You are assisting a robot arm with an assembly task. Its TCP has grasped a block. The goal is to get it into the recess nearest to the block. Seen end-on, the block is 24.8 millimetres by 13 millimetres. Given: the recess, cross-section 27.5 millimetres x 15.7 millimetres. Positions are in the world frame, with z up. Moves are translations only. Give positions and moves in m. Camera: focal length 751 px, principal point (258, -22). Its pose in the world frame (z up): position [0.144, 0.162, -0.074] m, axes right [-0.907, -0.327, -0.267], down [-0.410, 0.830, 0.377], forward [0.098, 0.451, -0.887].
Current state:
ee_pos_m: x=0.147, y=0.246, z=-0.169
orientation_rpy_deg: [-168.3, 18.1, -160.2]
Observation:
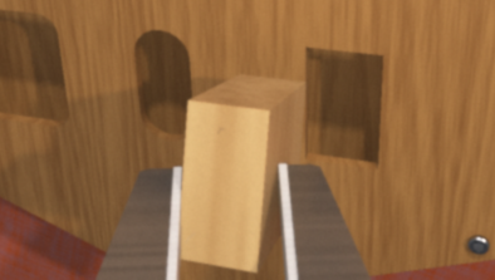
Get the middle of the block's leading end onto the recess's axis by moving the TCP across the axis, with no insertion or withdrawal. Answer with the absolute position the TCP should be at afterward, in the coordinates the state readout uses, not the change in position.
x=0.136, y=0.243, z=-0.169

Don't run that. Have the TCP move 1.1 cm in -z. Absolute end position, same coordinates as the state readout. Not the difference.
x=0.147, y=0.246, z=-0.180
